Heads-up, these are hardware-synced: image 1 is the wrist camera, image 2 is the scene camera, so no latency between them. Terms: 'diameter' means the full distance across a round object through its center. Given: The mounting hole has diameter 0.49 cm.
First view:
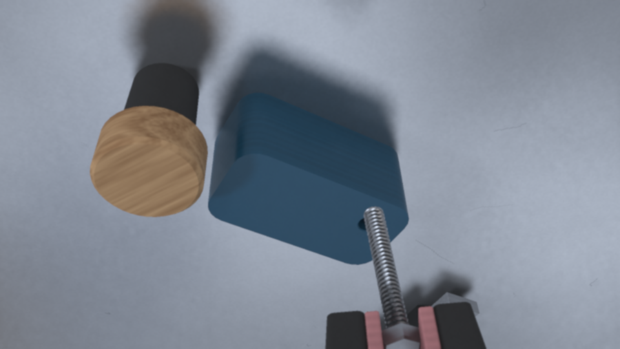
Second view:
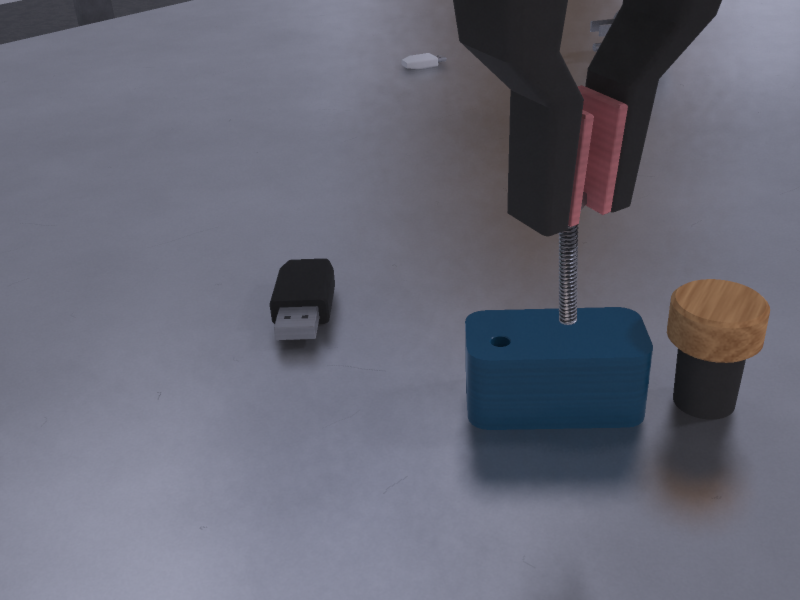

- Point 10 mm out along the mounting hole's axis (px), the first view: (372, 257)
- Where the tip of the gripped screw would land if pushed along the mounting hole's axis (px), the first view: (365, 152)
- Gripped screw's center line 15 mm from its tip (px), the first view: (386, 273)
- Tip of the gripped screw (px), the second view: (567, 320)
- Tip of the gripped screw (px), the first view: (373, 212)
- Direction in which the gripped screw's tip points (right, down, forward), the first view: [-0.09, -0.69, 0.72]
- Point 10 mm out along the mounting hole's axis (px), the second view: (500, 306)
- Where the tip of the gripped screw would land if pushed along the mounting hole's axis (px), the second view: (563, 385)
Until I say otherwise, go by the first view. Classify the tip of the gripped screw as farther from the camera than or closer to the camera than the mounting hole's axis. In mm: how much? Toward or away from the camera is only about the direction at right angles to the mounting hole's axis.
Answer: 23.2 mm closer
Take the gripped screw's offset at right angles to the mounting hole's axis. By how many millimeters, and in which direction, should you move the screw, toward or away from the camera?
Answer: 23.2 mm away from the camera
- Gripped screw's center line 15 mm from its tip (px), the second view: (568, 260)
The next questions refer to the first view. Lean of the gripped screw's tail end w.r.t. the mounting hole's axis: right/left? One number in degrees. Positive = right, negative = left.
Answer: 4
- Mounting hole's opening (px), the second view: (500, 341)
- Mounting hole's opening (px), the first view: (368, 224)
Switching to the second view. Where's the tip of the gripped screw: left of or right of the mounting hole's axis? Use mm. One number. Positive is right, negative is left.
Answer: 15.3
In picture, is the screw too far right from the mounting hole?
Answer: Yes
